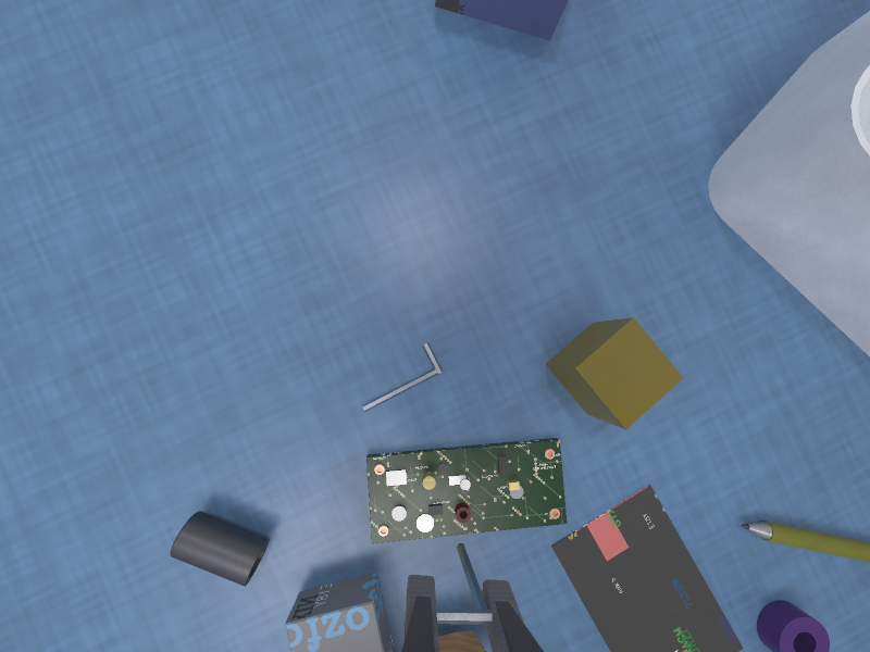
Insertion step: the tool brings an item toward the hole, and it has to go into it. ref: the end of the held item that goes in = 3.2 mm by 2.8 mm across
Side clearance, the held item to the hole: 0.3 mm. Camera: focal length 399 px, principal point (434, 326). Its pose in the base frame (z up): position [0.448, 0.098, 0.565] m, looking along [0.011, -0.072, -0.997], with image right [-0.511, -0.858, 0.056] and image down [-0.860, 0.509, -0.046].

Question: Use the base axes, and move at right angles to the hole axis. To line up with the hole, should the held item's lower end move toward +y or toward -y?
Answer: -y
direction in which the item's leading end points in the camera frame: [-0.11, 0.06, 0.99]

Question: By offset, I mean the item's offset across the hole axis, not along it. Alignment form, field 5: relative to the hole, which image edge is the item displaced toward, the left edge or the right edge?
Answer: Left edge

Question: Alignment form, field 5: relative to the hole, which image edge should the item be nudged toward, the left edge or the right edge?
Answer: Right edge

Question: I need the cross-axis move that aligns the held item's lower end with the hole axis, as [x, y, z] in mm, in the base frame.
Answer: [-2.4, -3.7, 0.0]
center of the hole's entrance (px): (463, 514)
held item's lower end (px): (460, 547)

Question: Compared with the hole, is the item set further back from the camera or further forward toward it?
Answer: Further forward

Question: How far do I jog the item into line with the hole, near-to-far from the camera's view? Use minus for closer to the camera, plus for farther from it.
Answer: +1.3 mm

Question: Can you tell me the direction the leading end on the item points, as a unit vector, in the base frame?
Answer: [0.01, 0.05, -1.00]

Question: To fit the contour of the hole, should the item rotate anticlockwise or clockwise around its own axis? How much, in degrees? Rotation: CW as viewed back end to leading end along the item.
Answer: Can't tell exactly from this view: probably between 19° clockwise and 15° anticlockwise. A closer look or another angle would help.
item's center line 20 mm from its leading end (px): (471, 578)

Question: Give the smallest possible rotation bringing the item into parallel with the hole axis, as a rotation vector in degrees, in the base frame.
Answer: [-3, 1, 0]
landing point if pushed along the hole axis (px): (453, 514)
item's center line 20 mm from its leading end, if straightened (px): (468, 579)
